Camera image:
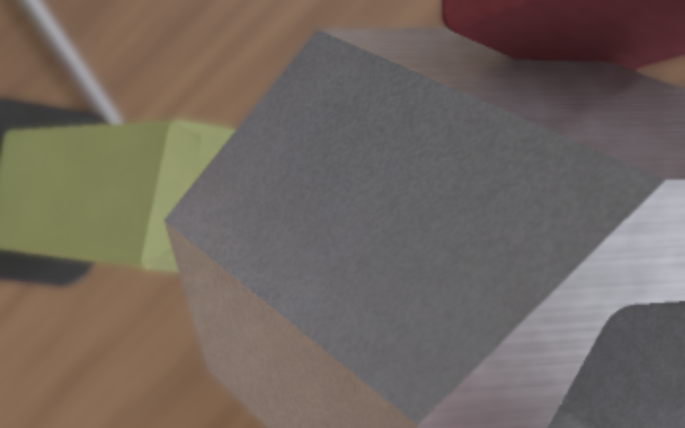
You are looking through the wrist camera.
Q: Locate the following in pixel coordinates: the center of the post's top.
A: (230, 203)
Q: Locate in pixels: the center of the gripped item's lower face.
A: (344, 210)
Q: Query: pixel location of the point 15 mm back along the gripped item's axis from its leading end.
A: (482, 297)
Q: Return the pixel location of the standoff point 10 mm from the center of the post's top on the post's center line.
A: (314, 207)
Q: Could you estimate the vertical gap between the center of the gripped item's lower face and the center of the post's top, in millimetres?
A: 13.1
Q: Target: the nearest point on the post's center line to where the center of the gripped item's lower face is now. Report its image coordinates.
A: (344, 208)
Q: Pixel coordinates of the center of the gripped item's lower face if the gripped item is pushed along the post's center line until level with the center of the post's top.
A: (230, 205)
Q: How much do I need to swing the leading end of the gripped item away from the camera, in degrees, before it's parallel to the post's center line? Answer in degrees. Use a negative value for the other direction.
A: -3
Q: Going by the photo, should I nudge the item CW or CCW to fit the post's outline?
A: Nudge it 10° CW.
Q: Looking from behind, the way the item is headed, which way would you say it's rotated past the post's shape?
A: Counterclockwise.
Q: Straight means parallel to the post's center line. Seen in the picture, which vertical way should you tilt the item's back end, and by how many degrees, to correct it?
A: Up, 20°
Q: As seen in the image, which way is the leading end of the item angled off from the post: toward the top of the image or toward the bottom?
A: top
